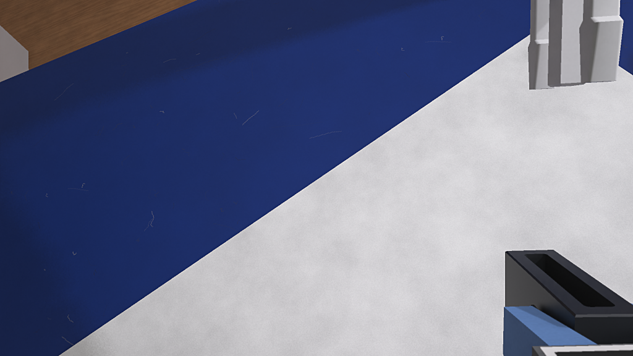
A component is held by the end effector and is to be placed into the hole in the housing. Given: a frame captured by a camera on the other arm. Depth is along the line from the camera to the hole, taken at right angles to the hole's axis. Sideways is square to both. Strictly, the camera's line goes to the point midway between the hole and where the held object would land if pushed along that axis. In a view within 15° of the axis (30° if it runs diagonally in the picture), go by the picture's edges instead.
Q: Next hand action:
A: It's lined up and straight, so slide it straight in.
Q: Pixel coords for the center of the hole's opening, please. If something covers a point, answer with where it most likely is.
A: (562, 276)
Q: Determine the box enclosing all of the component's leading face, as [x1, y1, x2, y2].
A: [528, 80, 618, 89]
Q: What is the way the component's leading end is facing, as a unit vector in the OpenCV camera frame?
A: [0.05, 0.99, 0.14]
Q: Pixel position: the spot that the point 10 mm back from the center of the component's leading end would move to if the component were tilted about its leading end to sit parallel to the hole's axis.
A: (567, 42)
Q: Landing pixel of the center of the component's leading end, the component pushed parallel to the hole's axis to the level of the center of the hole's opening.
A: (562, 276)
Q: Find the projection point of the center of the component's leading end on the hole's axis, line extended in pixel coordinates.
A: (566, 85)
